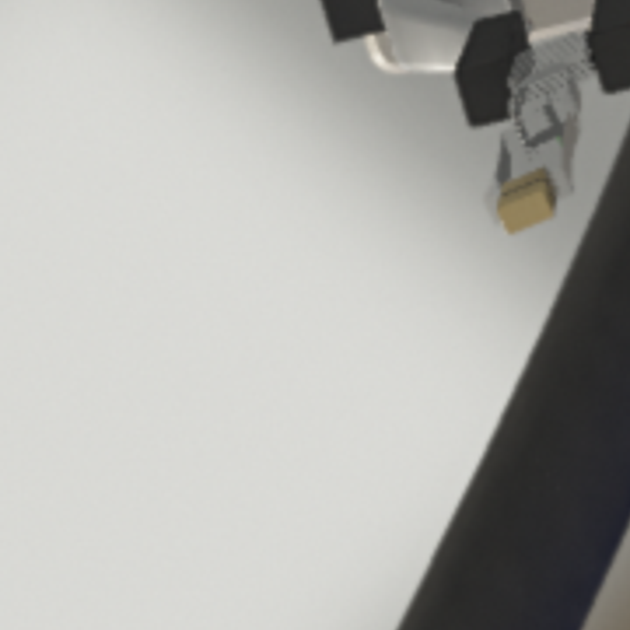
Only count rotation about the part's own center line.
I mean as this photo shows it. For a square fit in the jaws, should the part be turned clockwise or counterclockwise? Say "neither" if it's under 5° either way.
Clockwise
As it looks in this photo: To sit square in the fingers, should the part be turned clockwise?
Yes
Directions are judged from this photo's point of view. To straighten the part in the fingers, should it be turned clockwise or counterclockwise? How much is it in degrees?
8.8° clockwise
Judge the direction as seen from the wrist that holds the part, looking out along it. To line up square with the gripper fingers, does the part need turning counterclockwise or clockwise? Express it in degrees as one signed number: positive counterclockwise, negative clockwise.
8.8
